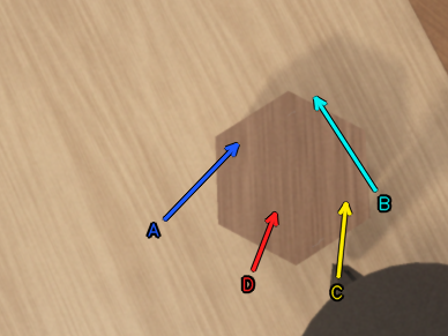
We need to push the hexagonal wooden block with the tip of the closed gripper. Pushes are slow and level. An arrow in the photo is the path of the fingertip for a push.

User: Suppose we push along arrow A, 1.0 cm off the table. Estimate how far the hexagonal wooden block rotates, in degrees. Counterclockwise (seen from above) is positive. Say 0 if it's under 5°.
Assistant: -20
